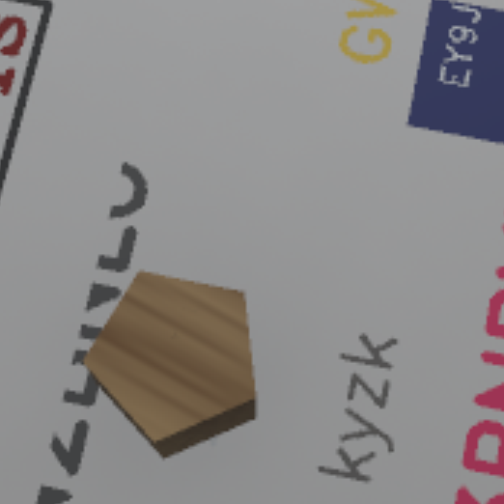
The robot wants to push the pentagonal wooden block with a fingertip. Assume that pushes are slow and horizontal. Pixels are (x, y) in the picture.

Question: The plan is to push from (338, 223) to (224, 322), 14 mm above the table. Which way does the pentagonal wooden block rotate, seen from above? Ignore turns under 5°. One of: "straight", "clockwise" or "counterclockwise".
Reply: straight
